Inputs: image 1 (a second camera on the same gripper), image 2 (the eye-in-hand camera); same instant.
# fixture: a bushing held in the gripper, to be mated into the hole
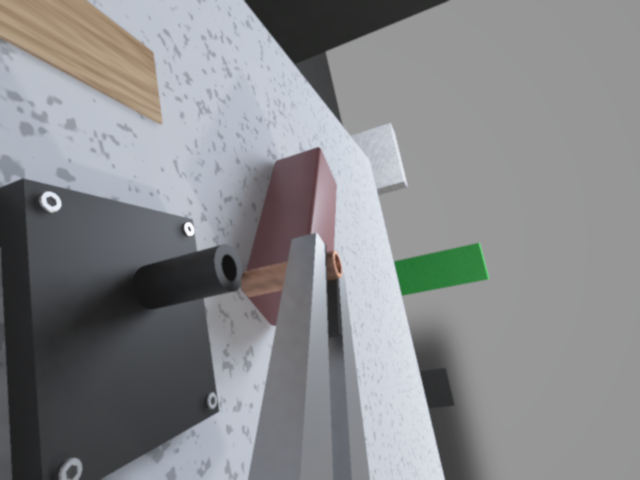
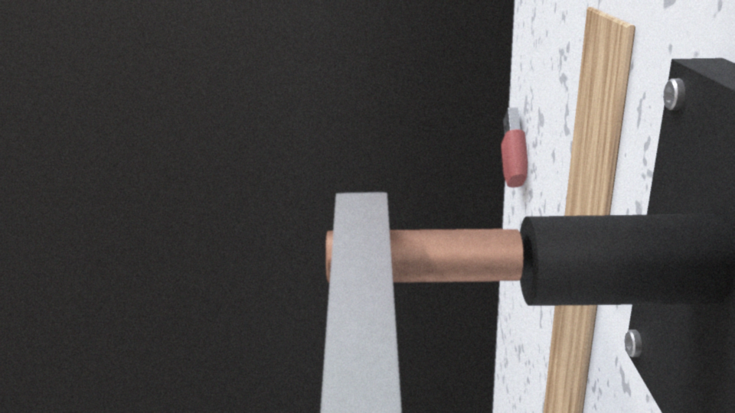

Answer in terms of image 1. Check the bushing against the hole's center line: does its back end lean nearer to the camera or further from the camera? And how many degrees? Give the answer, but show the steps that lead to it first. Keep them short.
If it were straight, the bushing would be seen about 61° from end-on
It's seen about 61° from end-on
Its back end leans 61 - 61 = 0°
Answer: 0°
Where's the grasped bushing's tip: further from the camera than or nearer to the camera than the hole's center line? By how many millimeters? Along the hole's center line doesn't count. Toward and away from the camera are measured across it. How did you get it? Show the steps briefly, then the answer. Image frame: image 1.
Image 1: leading end at [248, 284], hole at [229, 267]
Image 2: leading end at [517, 254], hole at [527, 260]
Let g be the gap along the axis, d the offset away from image 1's camera, and s the offset downward in image 1
s ≈ 6.3 mm
In image 1 it looks 4.3 mm out along the axis: 0.85 g + 0.52 d - 0.02 s = 4.3
In image 2 it looks -1.0 mm across the axis (down is positive): -0.94 d + 0.34 s = -1.0
Solving: g = 3.2 mm, d = 3.3 mm
Answer: Further, 3.3 mm
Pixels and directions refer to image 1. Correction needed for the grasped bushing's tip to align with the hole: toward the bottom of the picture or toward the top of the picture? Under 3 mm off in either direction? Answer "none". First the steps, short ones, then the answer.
Leading end at [248, 284], hole at [229, 267]
Gap along the axis ≈ 3.1 mm
Pushed straight in, it lands at [239, 285]
Its miss has a component of 20.1 px toward the bottom of the picture
Scale that way ≈ 3.19 px/mm
Offset = 20.1 / 3.19 = 6.3 mm
Answer: Up
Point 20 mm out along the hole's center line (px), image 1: [287, 253]
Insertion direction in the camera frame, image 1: [-0.93, 0.23, 0.30]
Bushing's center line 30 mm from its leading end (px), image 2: [328, 256]
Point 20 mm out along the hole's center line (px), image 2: [408, 262]
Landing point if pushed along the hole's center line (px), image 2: [537, 254]
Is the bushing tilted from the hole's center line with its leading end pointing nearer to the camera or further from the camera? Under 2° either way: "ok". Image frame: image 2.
ok
